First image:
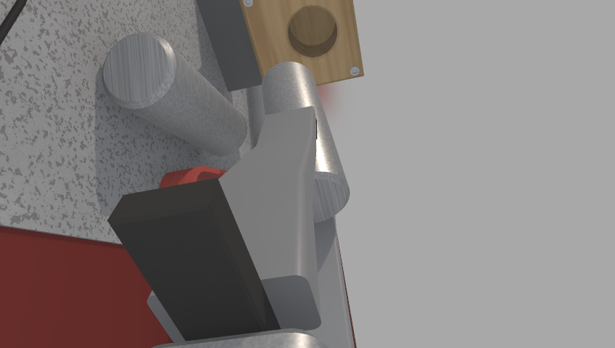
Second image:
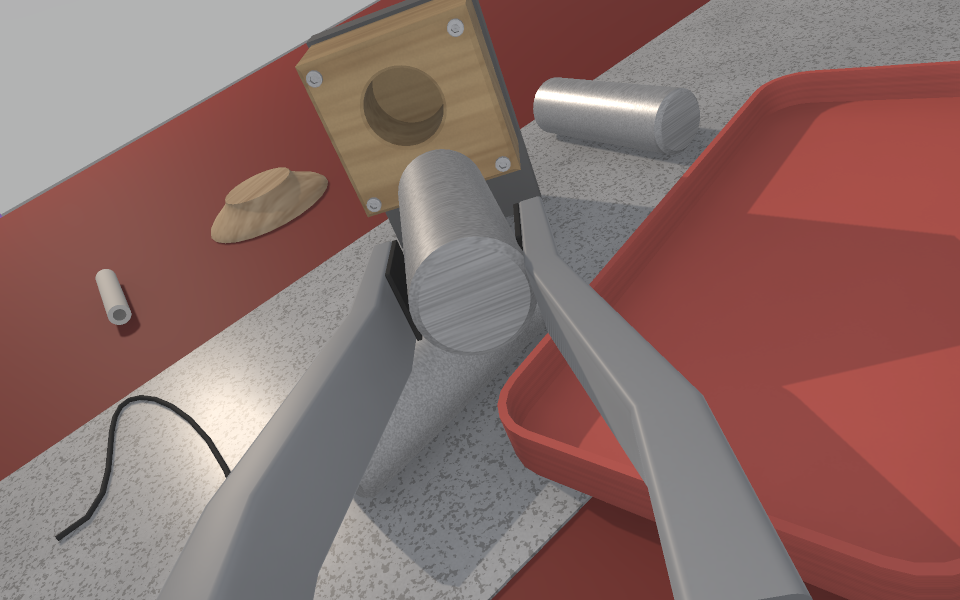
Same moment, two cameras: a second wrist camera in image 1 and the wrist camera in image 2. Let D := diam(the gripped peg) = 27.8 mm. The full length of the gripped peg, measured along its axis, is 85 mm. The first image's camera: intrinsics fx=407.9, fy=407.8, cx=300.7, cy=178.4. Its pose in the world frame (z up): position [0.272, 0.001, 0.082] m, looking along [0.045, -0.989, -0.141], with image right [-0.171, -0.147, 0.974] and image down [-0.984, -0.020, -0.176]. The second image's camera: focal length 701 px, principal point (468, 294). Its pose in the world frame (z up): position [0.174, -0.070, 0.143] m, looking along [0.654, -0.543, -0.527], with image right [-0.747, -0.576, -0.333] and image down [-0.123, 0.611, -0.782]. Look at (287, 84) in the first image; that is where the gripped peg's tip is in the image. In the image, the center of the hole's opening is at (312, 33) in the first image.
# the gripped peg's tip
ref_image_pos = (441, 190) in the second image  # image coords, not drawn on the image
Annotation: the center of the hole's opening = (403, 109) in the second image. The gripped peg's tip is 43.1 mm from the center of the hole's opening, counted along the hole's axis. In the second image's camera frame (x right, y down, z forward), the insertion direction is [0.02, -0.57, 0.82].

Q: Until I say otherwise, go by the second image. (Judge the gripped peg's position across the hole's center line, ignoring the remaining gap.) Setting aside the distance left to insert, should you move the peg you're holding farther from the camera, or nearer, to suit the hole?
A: Nearer

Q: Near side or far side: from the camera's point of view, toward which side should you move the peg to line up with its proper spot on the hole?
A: Near side
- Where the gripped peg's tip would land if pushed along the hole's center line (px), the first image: (290, 57)
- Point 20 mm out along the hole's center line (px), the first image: (312, 43)
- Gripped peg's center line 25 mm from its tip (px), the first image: (293, 111)
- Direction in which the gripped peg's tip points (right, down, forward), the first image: [-0.14, -0.68, 0.72]
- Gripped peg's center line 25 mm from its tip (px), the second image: (448, 214)

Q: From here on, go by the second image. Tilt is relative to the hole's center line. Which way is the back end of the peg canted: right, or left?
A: It's canted right.

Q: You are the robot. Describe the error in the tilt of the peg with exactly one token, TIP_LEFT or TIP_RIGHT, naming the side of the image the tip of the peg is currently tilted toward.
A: TIP_LEFT
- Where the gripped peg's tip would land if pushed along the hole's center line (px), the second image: (447, 139)

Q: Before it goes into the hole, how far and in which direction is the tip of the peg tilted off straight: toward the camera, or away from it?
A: 11.6° away from the camera

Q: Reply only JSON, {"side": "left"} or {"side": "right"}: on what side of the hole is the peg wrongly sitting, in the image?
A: {"side": "right"}

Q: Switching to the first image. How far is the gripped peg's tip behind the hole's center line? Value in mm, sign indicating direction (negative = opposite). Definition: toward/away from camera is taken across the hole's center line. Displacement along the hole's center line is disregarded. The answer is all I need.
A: 15
